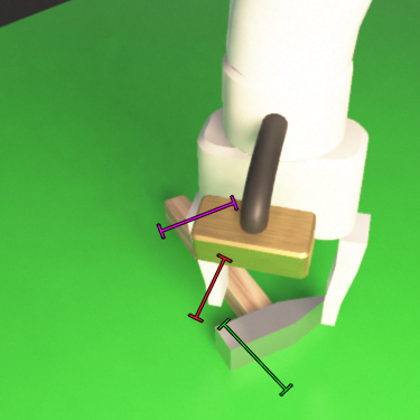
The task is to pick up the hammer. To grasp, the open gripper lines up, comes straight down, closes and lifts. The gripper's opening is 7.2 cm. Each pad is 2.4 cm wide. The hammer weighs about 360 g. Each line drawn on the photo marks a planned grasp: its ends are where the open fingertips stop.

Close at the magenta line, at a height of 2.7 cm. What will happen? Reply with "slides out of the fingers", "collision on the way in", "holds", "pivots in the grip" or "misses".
misses
